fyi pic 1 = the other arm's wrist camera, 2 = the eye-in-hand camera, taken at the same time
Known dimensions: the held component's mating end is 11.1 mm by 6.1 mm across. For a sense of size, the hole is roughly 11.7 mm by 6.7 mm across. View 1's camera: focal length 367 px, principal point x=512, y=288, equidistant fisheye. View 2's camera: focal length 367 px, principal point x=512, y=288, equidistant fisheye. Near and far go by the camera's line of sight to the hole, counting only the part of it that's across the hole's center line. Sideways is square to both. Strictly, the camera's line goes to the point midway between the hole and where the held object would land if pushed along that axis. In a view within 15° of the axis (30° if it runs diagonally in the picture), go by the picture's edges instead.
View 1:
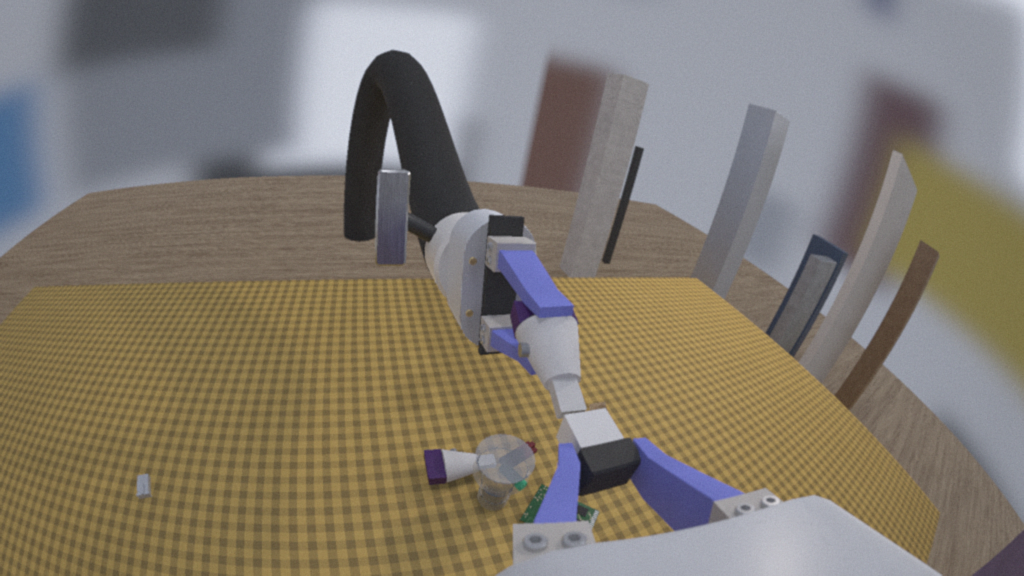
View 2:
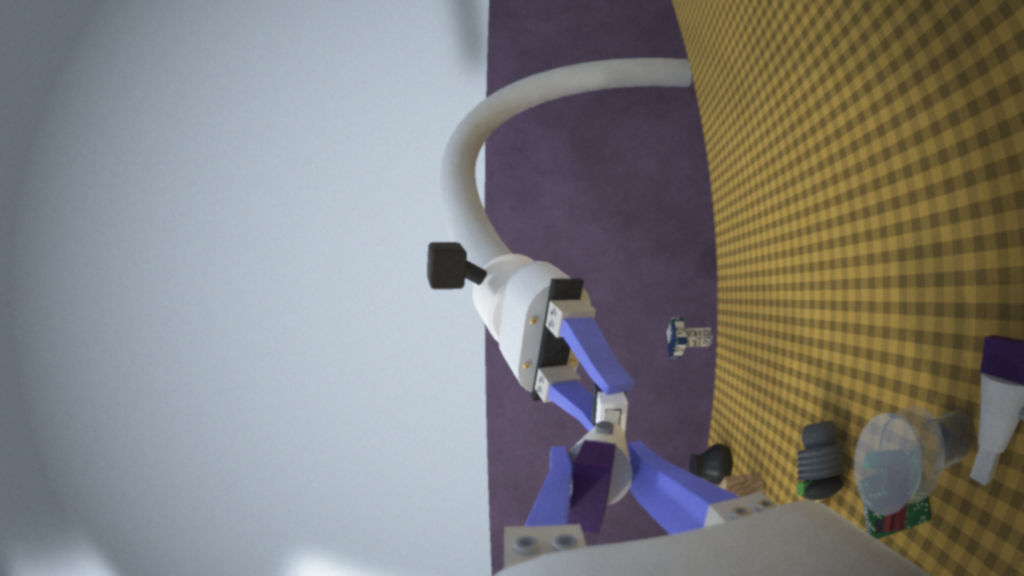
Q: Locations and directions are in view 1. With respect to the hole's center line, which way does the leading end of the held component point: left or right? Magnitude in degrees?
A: left, 10°
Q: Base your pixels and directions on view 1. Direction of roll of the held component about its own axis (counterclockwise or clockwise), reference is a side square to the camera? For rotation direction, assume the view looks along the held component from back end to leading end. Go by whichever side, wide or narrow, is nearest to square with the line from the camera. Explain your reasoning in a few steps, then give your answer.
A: Across its leading end, its midline runs from x=559, y=415 to x=583, y=413
Square to the camera, that would run from x=559, y=418 to x=584, y=410
So it's rolled about 26° counterclockwise
=> counterclockwise
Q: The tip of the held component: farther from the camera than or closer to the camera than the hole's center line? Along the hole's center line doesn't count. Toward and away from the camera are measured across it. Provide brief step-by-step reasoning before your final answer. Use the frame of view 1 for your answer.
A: View 1: leading end at x=571, y=414, hole at x=580, y=422
View 2: leading end at x=612, y=420, hole at x=612, y=421
Let g be the gap along the axis, d the offset away from view 1's camera, and s the offset to the right in view 1
s ≈ -1.6 mm
In view 1 it looks 4.4 mm out along the axis: 0.85 g - 0.53 d = 4.4
In view 2 it looks -0.4 mm out along the axis: 0.41 g + 0.69 d + 0.59 s = -0.4
Solving: g = 4.1 mm, d = -1.7 mm
=> closer
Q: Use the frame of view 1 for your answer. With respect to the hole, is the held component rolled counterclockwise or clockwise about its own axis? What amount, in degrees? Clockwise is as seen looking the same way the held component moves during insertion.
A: clockwise, 1°
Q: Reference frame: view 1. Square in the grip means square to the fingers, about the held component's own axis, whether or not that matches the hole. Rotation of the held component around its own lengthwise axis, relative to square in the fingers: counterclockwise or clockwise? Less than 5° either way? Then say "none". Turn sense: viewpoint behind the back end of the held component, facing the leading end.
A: none
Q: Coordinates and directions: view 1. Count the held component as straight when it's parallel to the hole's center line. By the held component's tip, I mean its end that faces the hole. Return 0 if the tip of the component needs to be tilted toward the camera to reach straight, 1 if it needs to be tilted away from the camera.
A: 0
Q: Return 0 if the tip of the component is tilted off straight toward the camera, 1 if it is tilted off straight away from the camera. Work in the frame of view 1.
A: 1
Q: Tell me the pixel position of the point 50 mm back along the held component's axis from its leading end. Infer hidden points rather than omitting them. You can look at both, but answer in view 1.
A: x=544, y=323
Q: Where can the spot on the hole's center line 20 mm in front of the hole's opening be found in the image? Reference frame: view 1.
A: x=562, y=388
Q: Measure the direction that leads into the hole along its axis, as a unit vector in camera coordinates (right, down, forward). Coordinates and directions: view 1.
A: [0.27, 0.49, -0.83]
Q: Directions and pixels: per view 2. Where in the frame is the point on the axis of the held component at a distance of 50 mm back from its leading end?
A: x=593, y=483
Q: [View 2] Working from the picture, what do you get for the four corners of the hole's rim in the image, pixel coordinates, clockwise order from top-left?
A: x=606, y=409, x=620, y=409, x=618, y=431, x=604, y=431
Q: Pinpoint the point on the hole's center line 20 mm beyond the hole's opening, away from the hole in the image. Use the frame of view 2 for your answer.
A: x=617, y=439
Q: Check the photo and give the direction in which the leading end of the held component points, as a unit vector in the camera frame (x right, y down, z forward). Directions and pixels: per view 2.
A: [0.37, -0.12, 0.92]
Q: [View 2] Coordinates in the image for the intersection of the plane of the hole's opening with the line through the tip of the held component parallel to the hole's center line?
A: x=612, y=416
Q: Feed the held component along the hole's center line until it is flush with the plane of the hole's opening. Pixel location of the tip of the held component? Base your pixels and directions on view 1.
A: x=575, y=422
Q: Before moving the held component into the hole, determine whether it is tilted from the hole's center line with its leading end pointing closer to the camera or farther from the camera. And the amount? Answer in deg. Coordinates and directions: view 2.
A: closer, 1°
